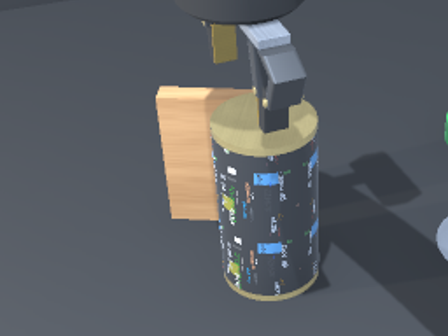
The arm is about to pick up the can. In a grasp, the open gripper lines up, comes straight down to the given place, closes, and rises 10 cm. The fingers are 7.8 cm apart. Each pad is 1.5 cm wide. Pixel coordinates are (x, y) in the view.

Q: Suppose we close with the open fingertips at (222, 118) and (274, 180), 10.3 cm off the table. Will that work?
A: Yes
